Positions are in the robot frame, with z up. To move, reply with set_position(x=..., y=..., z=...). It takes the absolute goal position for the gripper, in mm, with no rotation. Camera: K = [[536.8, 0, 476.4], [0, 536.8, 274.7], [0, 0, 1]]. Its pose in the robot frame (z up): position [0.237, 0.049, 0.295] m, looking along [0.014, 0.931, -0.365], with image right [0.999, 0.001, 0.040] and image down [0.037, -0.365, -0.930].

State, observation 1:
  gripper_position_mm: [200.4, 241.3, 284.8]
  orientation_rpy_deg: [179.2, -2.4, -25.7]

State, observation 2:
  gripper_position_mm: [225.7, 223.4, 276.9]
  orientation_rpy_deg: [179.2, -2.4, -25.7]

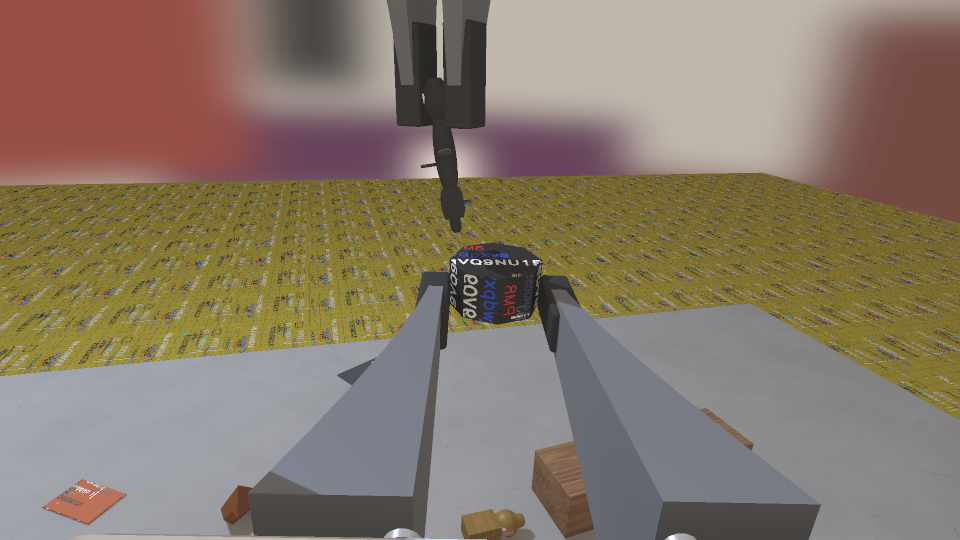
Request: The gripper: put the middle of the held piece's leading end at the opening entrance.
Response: set_position(x=238.1, y=220.6, z=271.2)

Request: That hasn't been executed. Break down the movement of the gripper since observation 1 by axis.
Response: [25.3, -17.9, -7.9]

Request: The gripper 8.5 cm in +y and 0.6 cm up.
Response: set_position(x=225.7, y=308.4, z=282.9)
